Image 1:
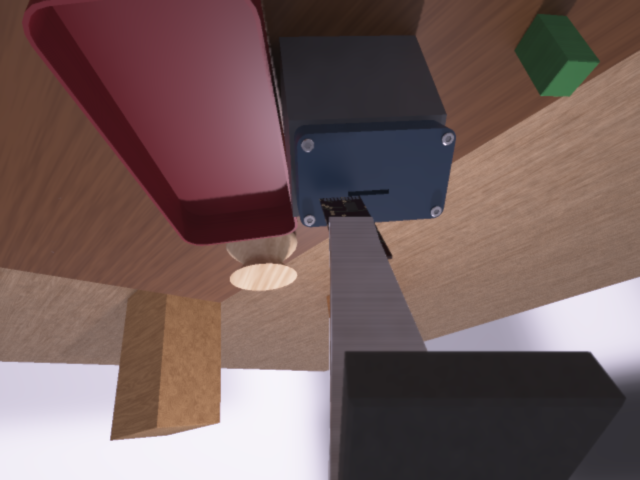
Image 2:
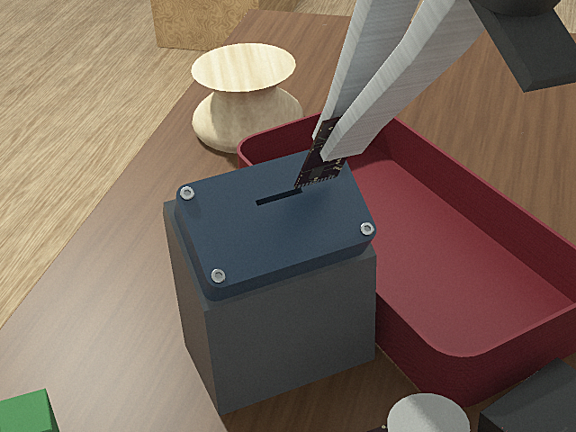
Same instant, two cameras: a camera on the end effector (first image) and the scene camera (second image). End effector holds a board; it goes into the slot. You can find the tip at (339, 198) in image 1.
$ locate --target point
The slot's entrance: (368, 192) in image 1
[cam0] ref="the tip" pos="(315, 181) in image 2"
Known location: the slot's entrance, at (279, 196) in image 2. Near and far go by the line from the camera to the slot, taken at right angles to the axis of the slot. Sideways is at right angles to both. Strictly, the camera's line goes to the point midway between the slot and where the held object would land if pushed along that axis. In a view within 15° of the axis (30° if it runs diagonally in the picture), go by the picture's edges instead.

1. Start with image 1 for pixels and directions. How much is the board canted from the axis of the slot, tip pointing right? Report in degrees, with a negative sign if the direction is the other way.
1
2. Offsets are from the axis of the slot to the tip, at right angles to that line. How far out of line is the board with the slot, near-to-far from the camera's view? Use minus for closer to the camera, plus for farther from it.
-8.9 mm
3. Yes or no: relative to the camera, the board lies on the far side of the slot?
No
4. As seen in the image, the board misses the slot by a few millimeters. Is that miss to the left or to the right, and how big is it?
To the left, 15.7 mm
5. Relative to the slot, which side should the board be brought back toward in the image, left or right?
Right
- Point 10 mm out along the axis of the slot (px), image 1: (373, 199)
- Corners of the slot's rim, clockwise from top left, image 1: (348, 191), (389, 189), (388, 193), (348, 196)
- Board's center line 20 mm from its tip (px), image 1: (346, 213)
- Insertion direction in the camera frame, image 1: [-0.14, -0.49, 0.86]
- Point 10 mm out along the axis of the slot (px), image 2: (282, 187)
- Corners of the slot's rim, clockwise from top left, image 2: (255, 200), (300, 187), (302, 192), (257, 205)
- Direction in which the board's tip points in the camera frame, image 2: [-0.19, 0.40, 0.90]
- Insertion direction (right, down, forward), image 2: [-0.17, 0.40, 0.90]
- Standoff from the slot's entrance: 0.60 cm
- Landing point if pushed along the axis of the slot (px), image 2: (312, 187)
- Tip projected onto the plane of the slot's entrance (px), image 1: (337, 194)
